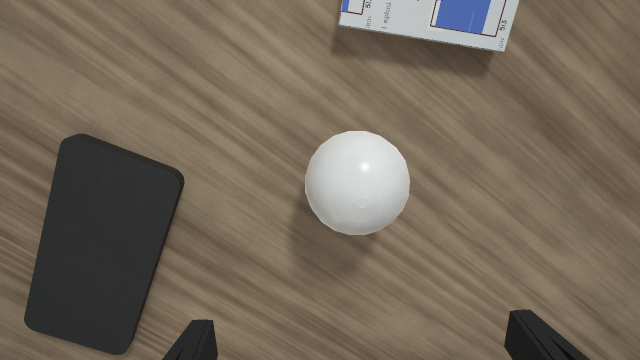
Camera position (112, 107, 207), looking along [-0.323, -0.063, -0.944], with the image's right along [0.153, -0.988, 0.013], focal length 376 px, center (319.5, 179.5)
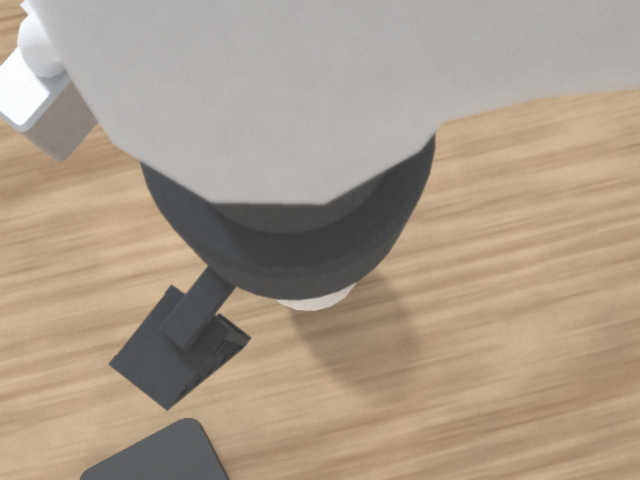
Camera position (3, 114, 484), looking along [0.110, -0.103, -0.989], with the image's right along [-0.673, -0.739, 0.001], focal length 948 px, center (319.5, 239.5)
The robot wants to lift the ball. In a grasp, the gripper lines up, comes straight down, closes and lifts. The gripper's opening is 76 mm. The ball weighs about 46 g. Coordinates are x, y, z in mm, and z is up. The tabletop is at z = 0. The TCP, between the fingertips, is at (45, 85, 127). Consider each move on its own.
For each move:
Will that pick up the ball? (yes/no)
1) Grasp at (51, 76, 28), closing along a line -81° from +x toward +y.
yes
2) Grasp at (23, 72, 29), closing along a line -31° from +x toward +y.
no
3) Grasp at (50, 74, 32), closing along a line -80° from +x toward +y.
yes
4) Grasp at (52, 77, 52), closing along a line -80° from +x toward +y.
no
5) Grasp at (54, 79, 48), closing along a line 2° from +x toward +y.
no
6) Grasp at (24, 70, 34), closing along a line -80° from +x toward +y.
no
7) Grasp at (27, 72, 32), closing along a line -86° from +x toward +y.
no
